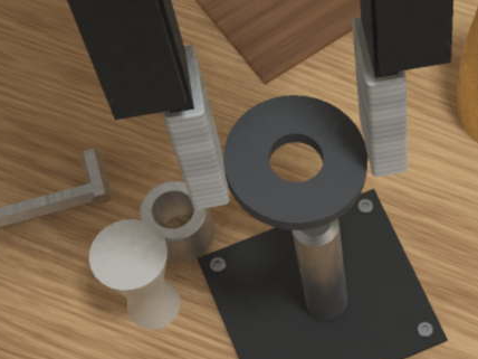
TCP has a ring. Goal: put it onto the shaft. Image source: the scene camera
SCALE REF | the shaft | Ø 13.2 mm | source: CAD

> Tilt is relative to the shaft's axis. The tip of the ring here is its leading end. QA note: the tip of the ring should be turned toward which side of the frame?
Right
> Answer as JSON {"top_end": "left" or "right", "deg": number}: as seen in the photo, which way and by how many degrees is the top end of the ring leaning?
{"top_end": "right", "deg": 5}
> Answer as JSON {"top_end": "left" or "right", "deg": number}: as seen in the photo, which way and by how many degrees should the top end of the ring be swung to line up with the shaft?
{"top_end": "left", "deg": 5}
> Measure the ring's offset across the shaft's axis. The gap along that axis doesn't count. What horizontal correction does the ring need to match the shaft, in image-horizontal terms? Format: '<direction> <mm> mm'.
right 2.6 mm
